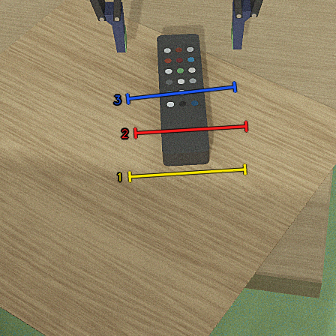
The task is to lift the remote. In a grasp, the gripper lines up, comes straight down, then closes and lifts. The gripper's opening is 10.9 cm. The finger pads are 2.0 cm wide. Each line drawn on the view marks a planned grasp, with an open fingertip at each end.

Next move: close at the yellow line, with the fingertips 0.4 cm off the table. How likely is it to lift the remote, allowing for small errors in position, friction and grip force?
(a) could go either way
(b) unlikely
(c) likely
b
